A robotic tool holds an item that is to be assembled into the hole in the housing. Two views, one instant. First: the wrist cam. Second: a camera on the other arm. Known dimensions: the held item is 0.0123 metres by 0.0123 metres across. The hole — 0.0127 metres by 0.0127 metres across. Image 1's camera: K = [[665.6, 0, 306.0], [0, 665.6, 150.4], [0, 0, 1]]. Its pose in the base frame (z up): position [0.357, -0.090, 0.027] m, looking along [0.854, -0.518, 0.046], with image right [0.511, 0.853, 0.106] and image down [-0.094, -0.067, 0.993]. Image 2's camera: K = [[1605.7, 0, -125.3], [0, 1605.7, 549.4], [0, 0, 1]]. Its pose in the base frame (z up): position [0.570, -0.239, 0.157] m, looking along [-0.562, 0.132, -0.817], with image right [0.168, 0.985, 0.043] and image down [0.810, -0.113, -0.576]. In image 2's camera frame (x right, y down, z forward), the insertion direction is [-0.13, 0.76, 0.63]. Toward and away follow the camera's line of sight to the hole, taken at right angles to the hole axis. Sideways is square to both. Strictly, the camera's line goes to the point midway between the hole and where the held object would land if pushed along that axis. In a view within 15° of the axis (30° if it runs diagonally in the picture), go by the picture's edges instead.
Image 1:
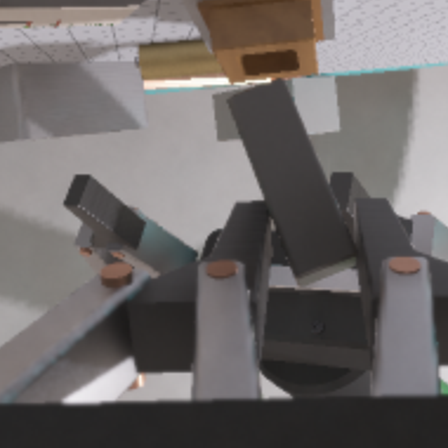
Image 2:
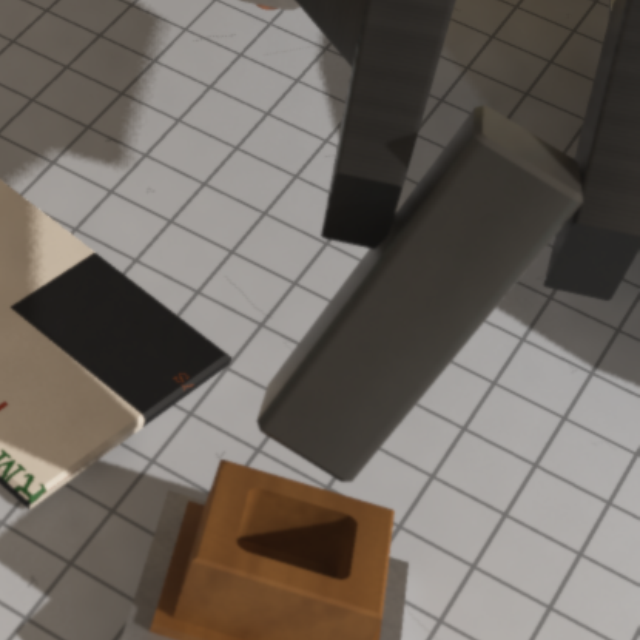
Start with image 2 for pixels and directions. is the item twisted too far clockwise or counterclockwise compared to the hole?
clockwise
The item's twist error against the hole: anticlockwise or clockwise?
The twist error is clockwise.
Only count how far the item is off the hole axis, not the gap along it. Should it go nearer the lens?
Yes
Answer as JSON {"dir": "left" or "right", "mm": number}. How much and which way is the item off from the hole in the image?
{"dir": "left", "mm": 2.9}
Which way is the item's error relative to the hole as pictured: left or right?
Left
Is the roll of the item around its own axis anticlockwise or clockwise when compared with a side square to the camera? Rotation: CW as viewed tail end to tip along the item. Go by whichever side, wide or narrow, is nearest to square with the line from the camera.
Anticlockwise
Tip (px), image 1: (257, 98)
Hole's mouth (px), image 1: (268, 63)
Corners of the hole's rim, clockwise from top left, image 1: (234, 55), (296, 49), (300, 70), (243, 76)
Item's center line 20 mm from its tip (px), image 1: (293, 186)
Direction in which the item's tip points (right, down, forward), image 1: [-0.37, -0.87, 0.32]
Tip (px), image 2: (306, 435)
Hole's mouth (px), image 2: (298, 532)
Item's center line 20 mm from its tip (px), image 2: (417, 293)
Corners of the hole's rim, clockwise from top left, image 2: (250, 485), (358, 517), (349, 583), (234, 548)
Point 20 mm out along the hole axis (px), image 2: (355, 384)
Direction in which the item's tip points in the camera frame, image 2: [-0.42, 0.70, 0.58]
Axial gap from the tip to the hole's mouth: 9.2 mm
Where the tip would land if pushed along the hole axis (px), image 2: (282, 500)
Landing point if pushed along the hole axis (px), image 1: (254, 55)
